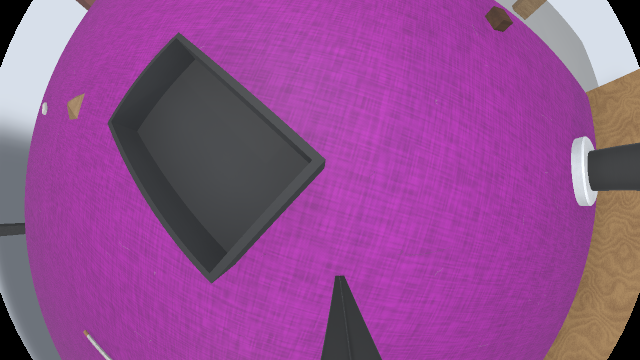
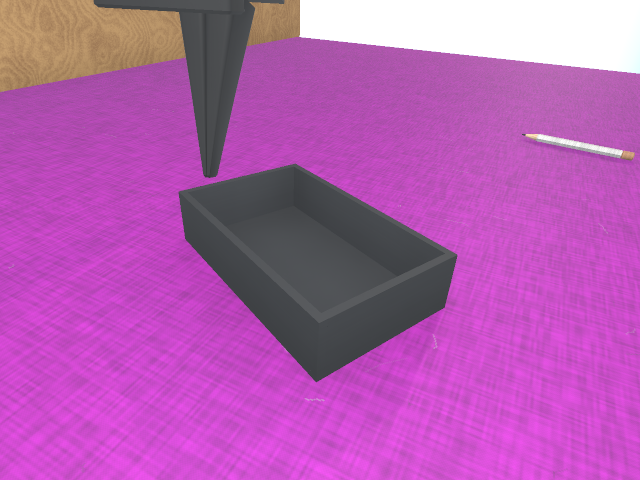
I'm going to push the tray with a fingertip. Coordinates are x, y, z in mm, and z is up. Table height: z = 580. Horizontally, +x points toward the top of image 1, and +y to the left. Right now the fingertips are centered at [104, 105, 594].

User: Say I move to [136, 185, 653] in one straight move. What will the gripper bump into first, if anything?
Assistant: Nothing

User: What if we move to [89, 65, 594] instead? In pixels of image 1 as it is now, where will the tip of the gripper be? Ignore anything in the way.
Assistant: [406, 300]

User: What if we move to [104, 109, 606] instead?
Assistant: [331, 294]
